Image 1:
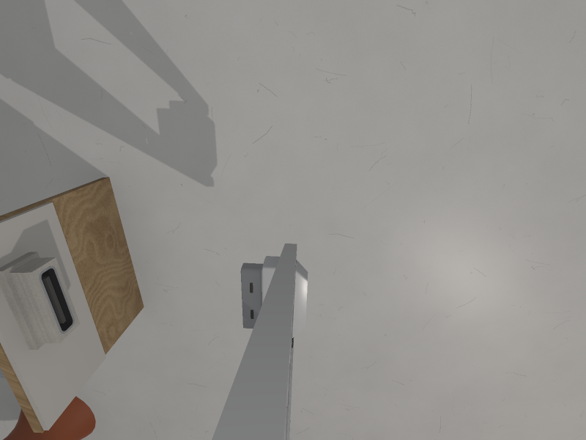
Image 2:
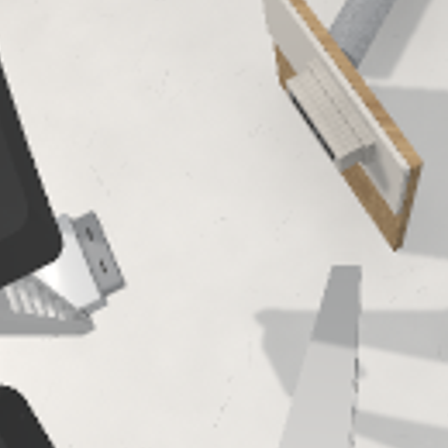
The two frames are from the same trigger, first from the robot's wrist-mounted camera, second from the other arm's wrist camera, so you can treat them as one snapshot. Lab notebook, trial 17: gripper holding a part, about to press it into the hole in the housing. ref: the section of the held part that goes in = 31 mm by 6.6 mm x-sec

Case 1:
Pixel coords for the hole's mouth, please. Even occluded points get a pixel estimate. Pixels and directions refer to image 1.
(57, 300)
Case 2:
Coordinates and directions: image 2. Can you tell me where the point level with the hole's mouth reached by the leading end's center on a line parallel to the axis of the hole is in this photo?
(315, 130)
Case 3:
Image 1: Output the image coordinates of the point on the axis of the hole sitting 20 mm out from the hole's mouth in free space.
(99, 300)
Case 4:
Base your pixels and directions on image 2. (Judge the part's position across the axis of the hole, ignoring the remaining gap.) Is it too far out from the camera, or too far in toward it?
Too far in toward the camera, 2.0 mm.
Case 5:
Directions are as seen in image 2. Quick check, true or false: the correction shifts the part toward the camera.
False
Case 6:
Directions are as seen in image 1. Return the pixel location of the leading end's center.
(243, 296)
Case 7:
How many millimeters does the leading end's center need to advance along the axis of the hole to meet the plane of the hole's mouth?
87.8 mm
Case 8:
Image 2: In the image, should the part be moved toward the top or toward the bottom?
Top
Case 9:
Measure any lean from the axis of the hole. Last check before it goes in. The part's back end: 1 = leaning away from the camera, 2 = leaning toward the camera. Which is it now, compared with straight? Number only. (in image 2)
1
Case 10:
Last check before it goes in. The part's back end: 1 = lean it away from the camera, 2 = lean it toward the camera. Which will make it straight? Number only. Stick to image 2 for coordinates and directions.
2
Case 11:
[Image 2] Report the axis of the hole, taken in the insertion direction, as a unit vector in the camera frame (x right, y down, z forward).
[0.84, -0.49, 0.23]
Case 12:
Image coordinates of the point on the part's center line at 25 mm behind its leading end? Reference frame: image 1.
(300, 299)
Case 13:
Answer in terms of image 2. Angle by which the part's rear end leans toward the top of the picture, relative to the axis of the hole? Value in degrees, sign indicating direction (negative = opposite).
+4
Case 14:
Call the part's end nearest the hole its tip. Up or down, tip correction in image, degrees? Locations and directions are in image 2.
Up 4°
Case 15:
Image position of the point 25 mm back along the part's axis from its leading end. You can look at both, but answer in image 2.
(49, 277)
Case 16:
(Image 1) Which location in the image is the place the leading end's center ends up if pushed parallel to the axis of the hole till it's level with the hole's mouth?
(54, 298)
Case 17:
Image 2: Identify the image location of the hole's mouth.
(312, 126)
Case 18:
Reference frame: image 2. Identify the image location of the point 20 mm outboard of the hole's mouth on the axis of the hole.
(266, 152)
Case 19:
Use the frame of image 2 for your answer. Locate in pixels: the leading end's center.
(109, 247)
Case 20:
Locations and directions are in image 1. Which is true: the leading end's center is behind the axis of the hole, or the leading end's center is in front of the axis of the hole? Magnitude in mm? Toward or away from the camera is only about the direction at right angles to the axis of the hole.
in front, 2.3 mm
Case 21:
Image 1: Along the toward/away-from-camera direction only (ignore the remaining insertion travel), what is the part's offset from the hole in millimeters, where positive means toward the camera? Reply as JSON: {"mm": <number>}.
{"mm": 2.3}
